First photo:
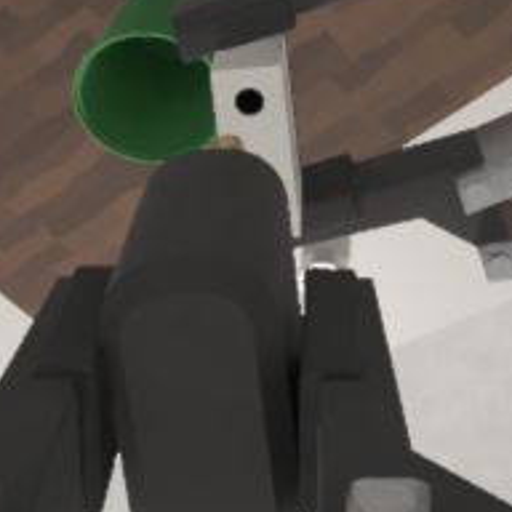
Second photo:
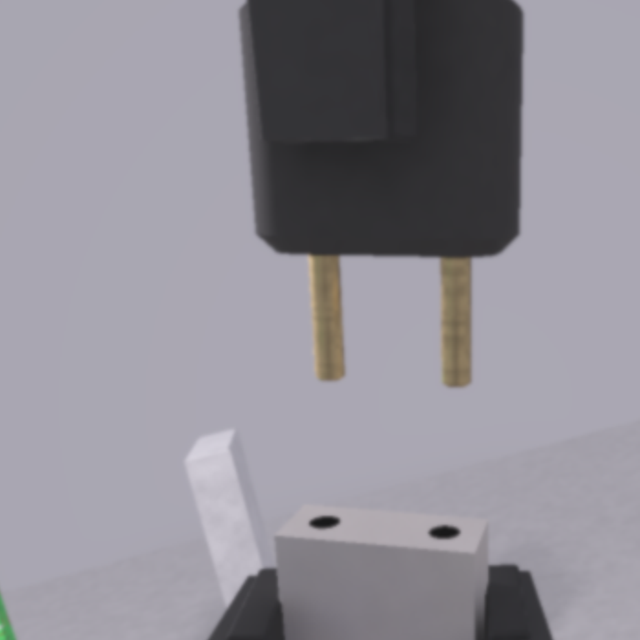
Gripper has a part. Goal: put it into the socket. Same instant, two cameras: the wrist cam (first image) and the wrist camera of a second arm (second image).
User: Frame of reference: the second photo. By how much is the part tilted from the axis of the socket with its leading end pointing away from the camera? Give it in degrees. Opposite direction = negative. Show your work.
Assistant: If it were straight, the part would be seen about 75° from end-on
It's seen about 76° from end-on
Its back end leans 76 - 75 = 1° away from the camera, so its leading end points towards the camera
Final answer: -1
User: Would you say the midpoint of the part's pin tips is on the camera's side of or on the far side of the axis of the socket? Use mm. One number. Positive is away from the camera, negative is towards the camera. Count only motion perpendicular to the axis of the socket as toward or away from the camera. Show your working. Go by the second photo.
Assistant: The second photo: leading end at [392, 381], socket at [383, 527]
The first photo: leading end at [237, 207], socket at [256, 156]
Let g be the gap along the axis, d the offset away from the second photo's camera, and s the offset to the right in the second photo
s ≈ 2.0 mm
In the second photo it looks 20.8 mm out along the axis: 0.9 g + 0.43 d = 20.8
In the first photo it looks -1.6 mm across the axis (right is positive): -0.86 d - 0.52 s = -1.6
Solving: g = 22.8 mm, d = 0.7 mm
Final answer: 0.7
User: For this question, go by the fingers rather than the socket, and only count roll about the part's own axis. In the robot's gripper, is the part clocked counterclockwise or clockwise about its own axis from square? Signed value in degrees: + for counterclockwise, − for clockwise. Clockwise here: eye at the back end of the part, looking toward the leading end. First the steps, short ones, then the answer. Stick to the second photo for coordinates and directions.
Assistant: Across its leading end, its midline runs from [317, 378] to [470, 385]
Square in the fingers, that would run from [321, 376] to [468, 388]
So it's rolled about 6° counterclockwise
Final answer: 6
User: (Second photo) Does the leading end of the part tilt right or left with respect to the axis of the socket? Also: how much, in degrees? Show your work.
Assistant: Leading end at [392, 381]
30 mm back along its center line: [386, 166]
If it were straight, that would be at [386, 166]
The difference has a component of 0.3 px right
At about 7.48 px/mm, that's 0.3 / 7.48 = 0.0 mm
Its back end leans asin(0.0 / 30) = 0° that way
Final answer: 0°
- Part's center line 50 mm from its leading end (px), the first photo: [201, 425]
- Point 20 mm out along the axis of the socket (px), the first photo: [248, 209]
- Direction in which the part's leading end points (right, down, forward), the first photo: [-0.01, -0.26, 0.96]
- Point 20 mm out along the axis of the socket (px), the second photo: [379, 401]
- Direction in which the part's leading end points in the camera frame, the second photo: [0.00, 0.96, 0.28]
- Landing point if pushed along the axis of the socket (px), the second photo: [397, 524]
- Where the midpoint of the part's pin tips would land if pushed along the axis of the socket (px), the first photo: [247, 146]
